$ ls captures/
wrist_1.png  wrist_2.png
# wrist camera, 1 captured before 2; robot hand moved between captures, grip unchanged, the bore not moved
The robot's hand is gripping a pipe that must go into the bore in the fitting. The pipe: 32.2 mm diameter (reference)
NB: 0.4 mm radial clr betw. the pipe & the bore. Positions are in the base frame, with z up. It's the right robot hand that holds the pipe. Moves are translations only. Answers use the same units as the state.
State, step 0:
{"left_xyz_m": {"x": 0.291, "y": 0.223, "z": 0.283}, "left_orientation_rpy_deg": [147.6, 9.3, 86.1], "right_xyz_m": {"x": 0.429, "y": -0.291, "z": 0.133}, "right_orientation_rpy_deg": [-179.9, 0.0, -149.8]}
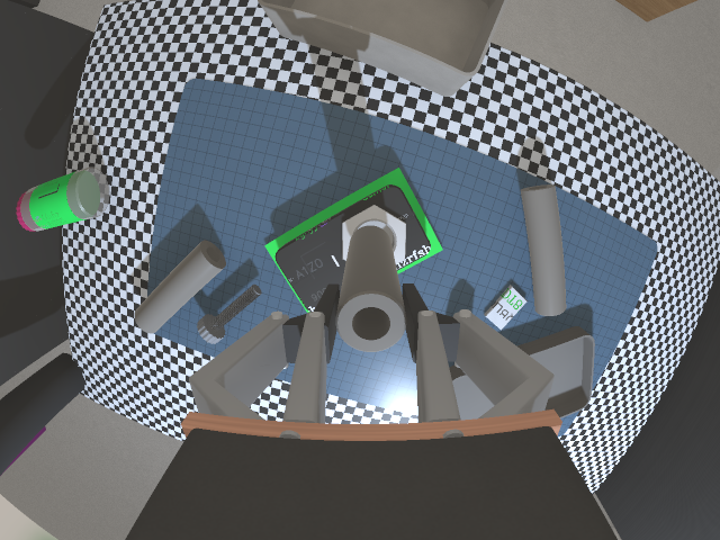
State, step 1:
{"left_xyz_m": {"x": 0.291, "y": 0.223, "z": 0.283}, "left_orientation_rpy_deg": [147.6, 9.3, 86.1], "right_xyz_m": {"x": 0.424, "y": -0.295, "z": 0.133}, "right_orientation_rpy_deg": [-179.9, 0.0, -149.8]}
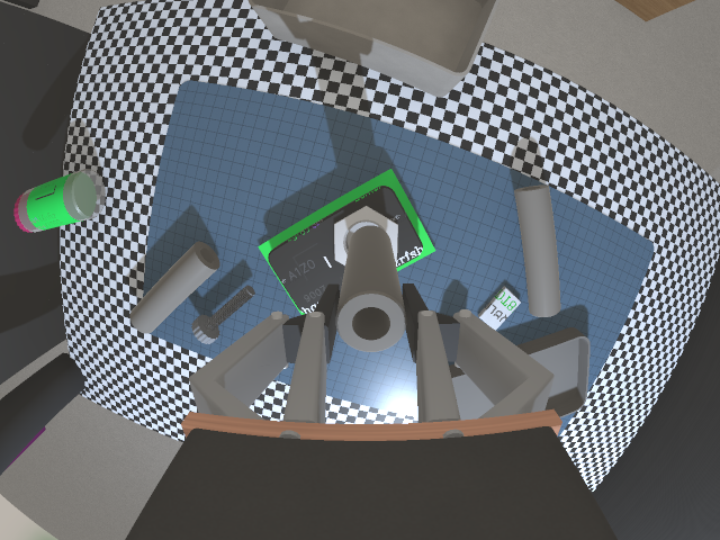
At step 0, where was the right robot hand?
{"x": 0.429, "y": -0.291, "z": 0.133}
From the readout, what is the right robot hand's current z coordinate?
0.133 m
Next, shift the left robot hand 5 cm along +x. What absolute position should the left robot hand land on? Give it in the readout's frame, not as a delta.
{"x": 0.341, "y": 0.223, "z": 0.283}
